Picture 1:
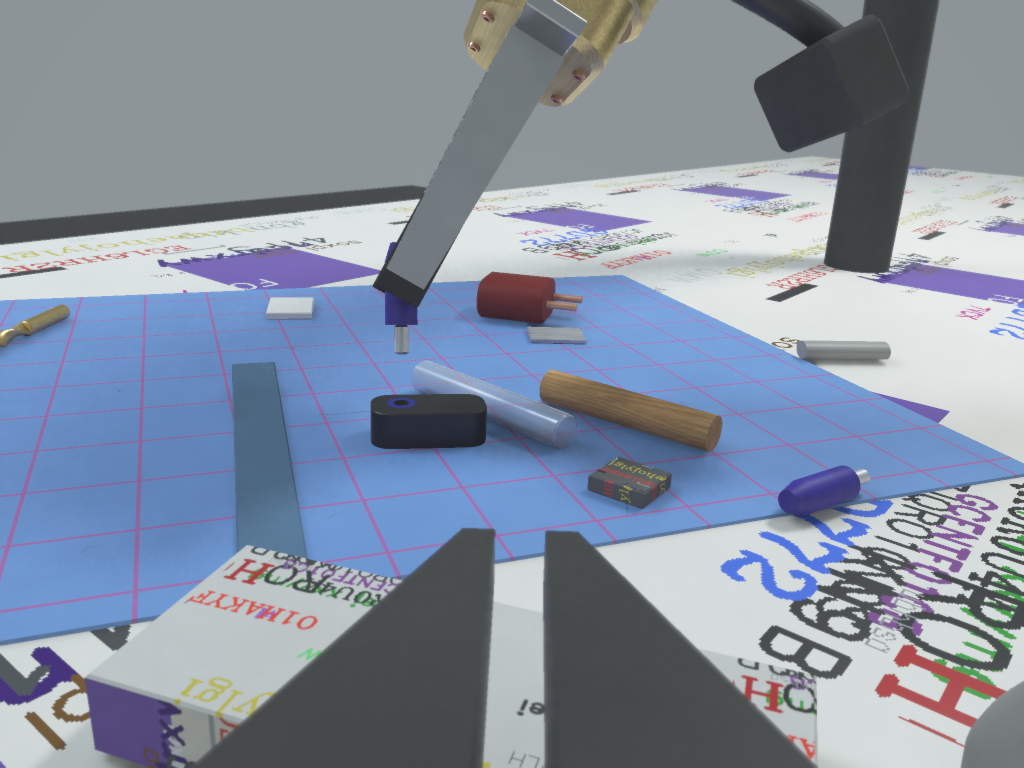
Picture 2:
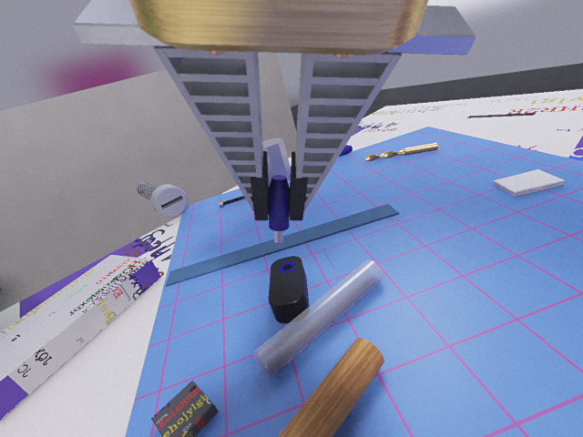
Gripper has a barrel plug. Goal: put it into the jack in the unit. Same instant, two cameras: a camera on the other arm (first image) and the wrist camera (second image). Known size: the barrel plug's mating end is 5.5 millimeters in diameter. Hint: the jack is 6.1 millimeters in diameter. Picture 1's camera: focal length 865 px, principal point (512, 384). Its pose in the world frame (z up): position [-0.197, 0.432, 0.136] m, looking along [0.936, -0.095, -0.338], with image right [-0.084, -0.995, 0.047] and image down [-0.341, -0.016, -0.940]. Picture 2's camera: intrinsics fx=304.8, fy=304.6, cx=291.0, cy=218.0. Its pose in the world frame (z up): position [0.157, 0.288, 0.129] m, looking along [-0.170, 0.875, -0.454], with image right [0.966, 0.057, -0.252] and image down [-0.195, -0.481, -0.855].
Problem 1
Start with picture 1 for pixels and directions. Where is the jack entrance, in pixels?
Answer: (401, 402)
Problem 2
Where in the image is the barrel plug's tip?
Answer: (401, 354)
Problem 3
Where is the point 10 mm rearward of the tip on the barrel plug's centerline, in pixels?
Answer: (401, 327)
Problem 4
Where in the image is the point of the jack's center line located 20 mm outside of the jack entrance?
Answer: (401, 353)
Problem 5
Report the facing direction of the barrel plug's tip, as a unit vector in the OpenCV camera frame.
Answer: [0.00, 1.00, 0.07]
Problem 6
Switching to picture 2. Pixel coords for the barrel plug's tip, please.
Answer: (278, 242)
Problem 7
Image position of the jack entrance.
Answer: (287, 267)
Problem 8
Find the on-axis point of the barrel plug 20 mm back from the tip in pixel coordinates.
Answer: (279, 212)
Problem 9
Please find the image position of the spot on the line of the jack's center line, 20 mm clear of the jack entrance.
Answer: (278, 241)
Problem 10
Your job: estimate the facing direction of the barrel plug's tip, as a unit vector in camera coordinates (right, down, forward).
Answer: [-0.02, 0.89, 0.46]
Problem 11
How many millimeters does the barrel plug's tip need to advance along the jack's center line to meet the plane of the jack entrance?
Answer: 19.7 mm
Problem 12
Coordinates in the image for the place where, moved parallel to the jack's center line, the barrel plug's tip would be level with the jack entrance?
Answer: (287, 267)
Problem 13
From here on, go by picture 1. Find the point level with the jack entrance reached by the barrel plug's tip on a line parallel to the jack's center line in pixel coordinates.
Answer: (401, 403)
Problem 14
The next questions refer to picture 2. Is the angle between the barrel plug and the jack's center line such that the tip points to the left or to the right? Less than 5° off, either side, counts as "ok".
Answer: left
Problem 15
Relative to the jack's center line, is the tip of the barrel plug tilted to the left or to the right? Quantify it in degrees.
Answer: 16° left
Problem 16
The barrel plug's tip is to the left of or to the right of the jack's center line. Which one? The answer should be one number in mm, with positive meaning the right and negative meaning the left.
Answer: 0.0
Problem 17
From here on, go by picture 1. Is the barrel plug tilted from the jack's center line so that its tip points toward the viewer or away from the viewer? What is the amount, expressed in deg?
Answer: 16° toward
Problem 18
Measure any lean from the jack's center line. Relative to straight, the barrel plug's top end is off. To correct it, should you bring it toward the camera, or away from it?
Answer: toward
